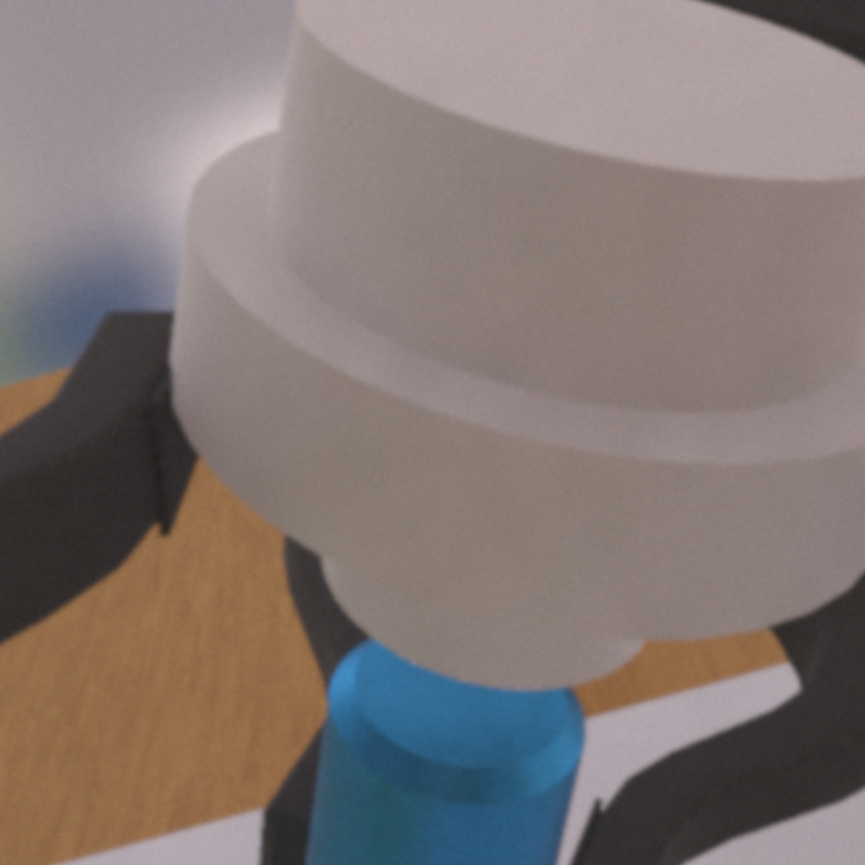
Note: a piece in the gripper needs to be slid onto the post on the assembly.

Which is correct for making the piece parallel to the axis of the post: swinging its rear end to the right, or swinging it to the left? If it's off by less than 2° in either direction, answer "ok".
left
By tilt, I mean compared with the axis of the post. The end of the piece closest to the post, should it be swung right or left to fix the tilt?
It should be swung right.
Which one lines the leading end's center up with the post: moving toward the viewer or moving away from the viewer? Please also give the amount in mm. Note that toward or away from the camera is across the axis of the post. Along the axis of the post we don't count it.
away, 2 mm
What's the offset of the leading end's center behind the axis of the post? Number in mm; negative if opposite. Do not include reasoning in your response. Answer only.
-2
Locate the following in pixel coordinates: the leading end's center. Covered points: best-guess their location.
(487, 575)
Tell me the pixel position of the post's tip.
(461, 689)
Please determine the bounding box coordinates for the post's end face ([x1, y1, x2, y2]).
[354, 621, 566, 767]
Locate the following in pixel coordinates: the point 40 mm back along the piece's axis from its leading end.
(597, 116)
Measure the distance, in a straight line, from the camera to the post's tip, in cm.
13.1 cm
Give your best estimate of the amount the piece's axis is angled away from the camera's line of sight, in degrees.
54°
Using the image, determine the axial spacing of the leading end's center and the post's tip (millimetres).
14 mm
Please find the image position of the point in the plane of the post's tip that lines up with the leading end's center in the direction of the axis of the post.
(462, 709)
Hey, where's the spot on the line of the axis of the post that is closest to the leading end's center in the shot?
(484, 557)
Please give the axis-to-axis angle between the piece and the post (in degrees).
3°
